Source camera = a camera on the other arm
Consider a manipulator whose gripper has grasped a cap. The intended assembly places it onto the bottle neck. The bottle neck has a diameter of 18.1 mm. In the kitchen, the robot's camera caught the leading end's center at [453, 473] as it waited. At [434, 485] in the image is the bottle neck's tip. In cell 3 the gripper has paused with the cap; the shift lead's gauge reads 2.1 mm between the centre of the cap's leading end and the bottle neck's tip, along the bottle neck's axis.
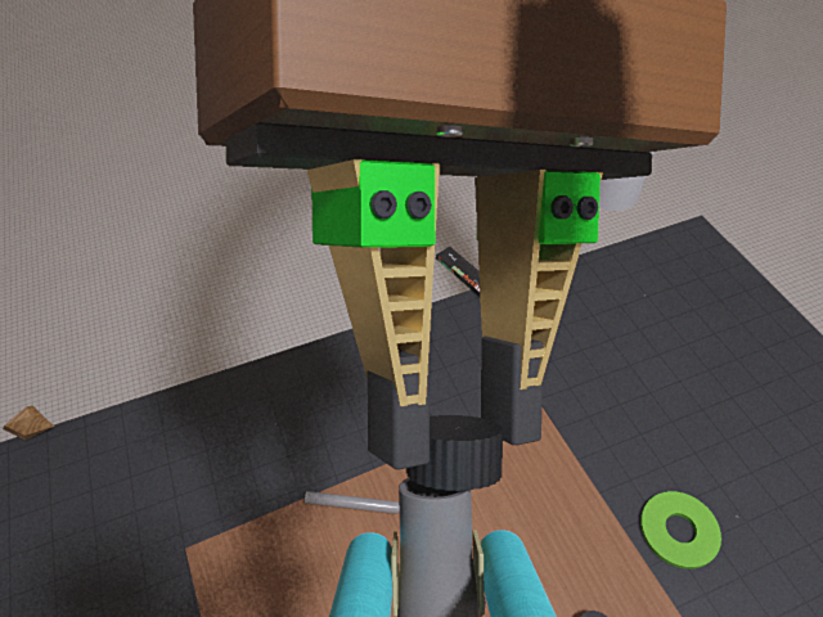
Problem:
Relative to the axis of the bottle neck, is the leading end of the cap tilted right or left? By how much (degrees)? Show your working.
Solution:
Leading end at [453, 473]
10 mm back along its center line: [454, 434]
If it were straight, that would be at [453, 434]
The difference has a component of 1.4 px right
At about 4.02 px/mm, that's 1.4 / 4.02 = 0.3 mm
Its rear end leans asin(0.3 / 10) = 2° that way, so its leading end points left
So: 2° left
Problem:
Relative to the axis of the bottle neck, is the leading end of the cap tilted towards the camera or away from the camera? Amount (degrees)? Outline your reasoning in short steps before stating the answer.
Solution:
Leading end at [453, 473]
10 mm back along its center line: [454, 434]
If it were straight, that would be at [453, 434]
The difference has a component of 0.3 px away from the camera
At about 1.23 px/mm, that's 0.3 / 1.23 = 0.2 mm
Its rear end leans asin(0.2 / 10) = 1° that way, so its leading end points towards the camera
So: 1° towards
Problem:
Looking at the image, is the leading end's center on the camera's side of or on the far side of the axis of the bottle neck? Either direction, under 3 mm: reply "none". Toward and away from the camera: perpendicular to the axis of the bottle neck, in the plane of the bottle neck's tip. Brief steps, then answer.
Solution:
Leading end at [453, 473], bottle neck at [434, 485]
Gap along the axis ≈ 2.1 mm
Pushed straight on, it lands at [453, 481]
Its miss has a component of 3.7 px away from the camera
Scale that way ≈ 1.53 px/mm
Offset = 3.7 / 1.53 = 2.4 mm
So: none
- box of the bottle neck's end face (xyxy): [398, 471, 471, 499]
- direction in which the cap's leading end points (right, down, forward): [-0.01, 1.00, 0.09]
